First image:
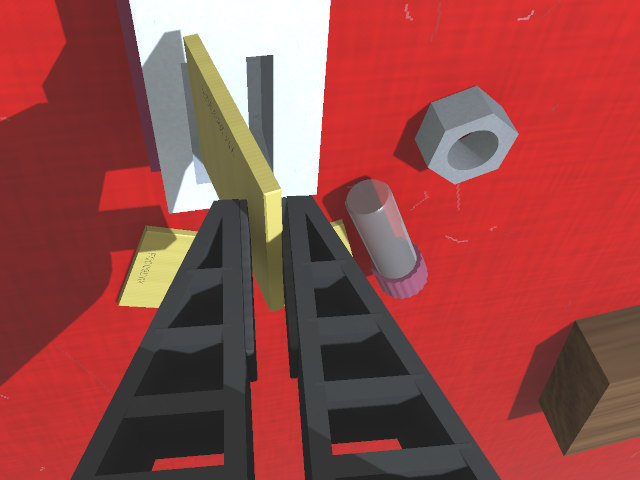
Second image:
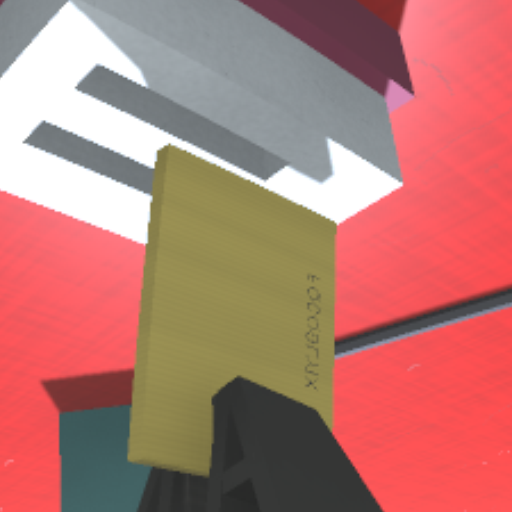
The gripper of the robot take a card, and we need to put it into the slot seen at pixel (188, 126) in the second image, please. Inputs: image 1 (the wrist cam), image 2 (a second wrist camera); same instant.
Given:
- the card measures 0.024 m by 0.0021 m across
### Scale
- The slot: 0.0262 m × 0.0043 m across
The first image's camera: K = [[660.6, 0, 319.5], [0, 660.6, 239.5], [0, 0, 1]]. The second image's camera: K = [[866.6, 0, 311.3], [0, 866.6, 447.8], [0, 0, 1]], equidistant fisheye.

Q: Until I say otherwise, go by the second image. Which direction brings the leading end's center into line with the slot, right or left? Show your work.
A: Leading end at [252, 186], slot at [188, 126]
Gap along the axis ≈ 4.2 mm
Pushed straight in, it lands at [249, 157]
Its miss has a component of 59.1 px right
Scale that way ≈ 9.32 px/mm
Offset = 59.1 / 9.32 = 6.3 mm
Answer: left

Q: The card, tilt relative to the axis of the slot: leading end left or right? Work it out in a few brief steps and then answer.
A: Leading end at [252, 186]
20 mm back along its center line: [242, 362]
If it were straight, that would be at [267, 350]
The difference has a component of 25.2 px left
At about 10.17 px/mm, that's 25.2 / 10.17 = 2.5 mm
Its back end leans asin(2.5 / 20) = 7° that way, so its leading end points right
Answer: right

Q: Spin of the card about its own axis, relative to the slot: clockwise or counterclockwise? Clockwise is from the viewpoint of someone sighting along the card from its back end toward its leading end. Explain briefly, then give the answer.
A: Across its leading end, its midline runs from [162, 145] to [329, 223]
Matched to the slot, that would run from [164, 144] to [327, 224]
So it's rolled about 2° counterclockwise
Answer: counterclockwise

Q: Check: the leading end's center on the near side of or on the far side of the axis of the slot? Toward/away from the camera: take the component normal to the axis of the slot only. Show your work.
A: The second image: leading end at [252, 186], slot at [188, 126]
The first image: leading end at [199, 102], slot at [202, 128]
Let g be the gap along the axis, d the offset away from the second image's camera, and s the offset to the right in the second image
s ≈ 6.3 mm
In the second image it looks 6.9 mm out along the axis: 0.75 g + 0.66 d - 0.03 s = 6.9
In the first image it looks -3.8 mm out along the axis: 0.66 g - 0.49 d - 0.57 s = -3.8
Solving: g = 4.2 mm, d = 6.0 mm
Answer: far side

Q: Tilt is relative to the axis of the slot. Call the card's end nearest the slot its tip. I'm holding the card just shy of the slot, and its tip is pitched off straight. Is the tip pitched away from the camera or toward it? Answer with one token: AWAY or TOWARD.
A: TOWARD

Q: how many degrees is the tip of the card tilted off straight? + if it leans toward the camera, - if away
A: +8°
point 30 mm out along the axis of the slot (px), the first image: [227, 271]
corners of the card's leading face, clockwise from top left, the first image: [182, 35], [197, 32], [214, 158], [202, 161]
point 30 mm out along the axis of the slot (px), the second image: [201, 385]
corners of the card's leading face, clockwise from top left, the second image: [156, 149], [169, 141], [336, 221], [323, 226]
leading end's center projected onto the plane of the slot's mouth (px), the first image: [196, 85]
